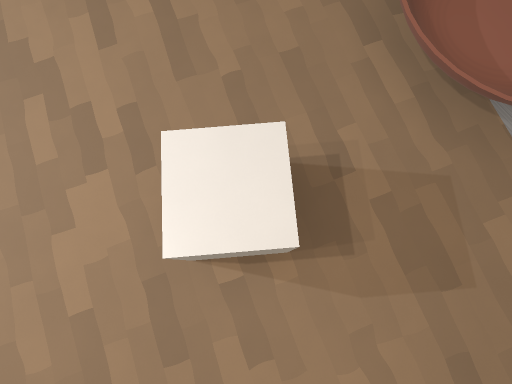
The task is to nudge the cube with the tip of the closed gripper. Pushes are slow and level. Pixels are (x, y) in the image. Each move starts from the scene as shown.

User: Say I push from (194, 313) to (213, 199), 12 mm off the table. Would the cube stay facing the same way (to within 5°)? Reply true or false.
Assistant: false

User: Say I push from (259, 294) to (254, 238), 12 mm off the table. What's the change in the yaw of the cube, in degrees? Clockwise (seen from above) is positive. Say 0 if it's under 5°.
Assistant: -22

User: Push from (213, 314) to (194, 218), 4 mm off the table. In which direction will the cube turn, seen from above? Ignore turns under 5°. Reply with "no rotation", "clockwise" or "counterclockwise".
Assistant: clockwise

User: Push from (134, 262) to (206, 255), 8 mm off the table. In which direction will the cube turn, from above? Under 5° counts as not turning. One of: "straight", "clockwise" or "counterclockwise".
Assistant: counterclockwise

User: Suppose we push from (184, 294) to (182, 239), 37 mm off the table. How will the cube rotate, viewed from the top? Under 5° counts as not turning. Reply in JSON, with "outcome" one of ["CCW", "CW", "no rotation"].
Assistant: {"outcome": "CW"}

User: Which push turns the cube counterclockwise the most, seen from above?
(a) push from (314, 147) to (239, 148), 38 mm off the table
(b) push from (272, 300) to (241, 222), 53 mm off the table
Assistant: (a)
